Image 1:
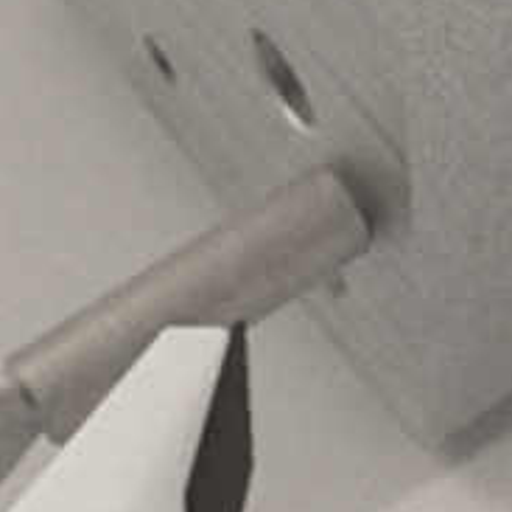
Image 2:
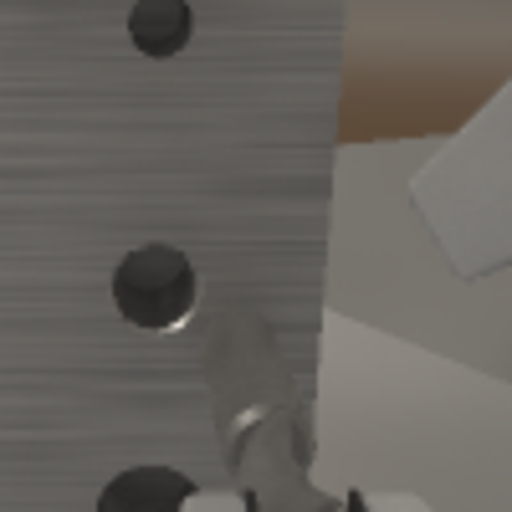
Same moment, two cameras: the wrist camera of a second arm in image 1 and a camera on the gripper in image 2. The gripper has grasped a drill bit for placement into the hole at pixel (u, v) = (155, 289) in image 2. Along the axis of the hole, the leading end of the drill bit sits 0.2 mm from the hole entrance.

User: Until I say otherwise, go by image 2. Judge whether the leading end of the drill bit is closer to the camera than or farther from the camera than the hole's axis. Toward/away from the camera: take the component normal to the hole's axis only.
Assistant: Farther
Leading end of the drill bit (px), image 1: (349, 201)
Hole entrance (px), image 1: (281, 82)
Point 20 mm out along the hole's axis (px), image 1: (114, 183)
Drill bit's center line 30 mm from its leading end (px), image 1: (104, 359)
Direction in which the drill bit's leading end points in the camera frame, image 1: [0.80, -0.55, 0.22]
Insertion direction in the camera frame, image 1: [0.80, -0.55, 0.23]
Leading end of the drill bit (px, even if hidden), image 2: (237, 345)
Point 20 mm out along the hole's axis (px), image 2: (161, 332)
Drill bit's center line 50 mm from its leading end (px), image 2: (282, 492)
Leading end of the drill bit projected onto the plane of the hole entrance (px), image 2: (236, 344)
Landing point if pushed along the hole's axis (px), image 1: (350, 200)
